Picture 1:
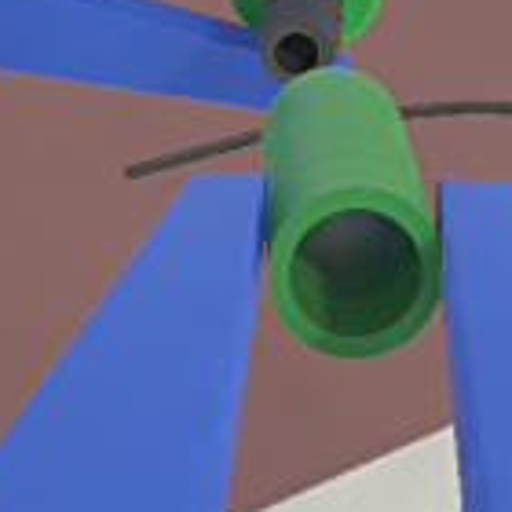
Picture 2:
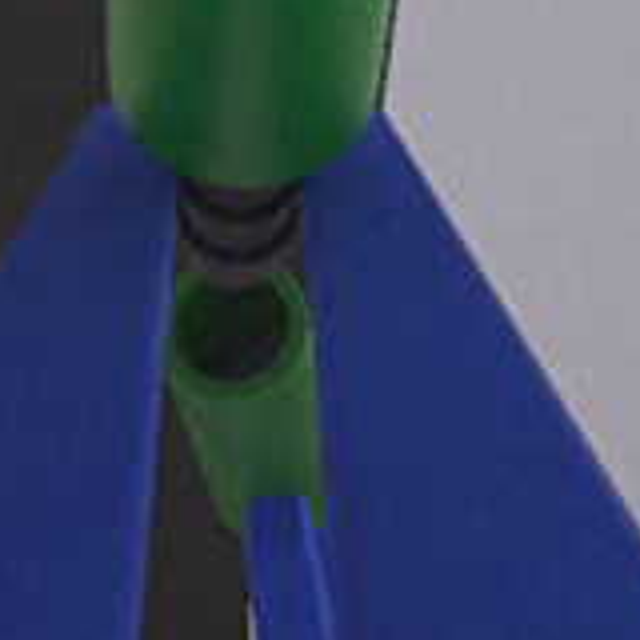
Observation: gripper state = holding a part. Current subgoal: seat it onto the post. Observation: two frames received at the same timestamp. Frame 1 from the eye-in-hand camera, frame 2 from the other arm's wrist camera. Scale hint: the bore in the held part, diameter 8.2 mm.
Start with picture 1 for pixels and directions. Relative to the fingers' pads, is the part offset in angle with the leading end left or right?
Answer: Left
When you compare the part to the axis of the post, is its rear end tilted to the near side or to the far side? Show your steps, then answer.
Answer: Leading end at (331, 134)
30 mm back along its center line: (354, 267)
If it were straight, that would be at (321, 332)
The difference has a component of 63.9 px to the near side
At about 14.43 px/mm, that's 63.9 / 14.43 = 4.4 mm
Its rear end leans asin(4.4 / 30) = 8° that way, so its leading end points to the far side
=> Near side
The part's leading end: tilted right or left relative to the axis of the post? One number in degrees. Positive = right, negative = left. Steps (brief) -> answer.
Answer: Leading end at (331, 134)
30 mm back along its center line: (354, 267)
If it were straight, that would be at (321, 332)
The difference has a component of 28.0 px right
At about 16.09 px/mm, that's 28.0 / 16.09 = 1.7 mm
Its rear end leans asin(1.7 / 30) = 3° that way, so its leading end points left
=> -3
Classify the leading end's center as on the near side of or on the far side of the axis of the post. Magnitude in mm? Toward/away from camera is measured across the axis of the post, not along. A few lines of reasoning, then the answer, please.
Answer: Picture 1: leading end at (331, 134), post at (296, 54)
Picture 2: leading end at (231, 324), post at (235, 243)
Let g be the gap along the axis, d the offset away from picture 1's camera, and s the offset to the right in picture 1
s ≈ 3.5 mm
In picture 1 it looks 6.0 mm out along the axis: 0.37 g + 0.93 d - 0.03 s = 6.0
In picture 2 it looks 5.6 mm out along the axis: 0.49 g + 0.11 d - 0.86 s = 5.6
Solving: g = 17.7 mm, d = -0.5 mm
=> Near side, 0.5 mm
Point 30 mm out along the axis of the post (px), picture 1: (279, 207)
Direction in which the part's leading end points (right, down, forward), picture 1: [-0.07, -0.14, 0.99]
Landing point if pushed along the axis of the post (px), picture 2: (238, 194)
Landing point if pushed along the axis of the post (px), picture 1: (336, 52)
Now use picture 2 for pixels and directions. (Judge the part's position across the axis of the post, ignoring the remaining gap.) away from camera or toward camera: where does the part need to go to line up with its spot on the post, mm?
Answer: toward camera, 3.5 mm
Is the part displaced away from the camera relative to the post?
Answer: Yes
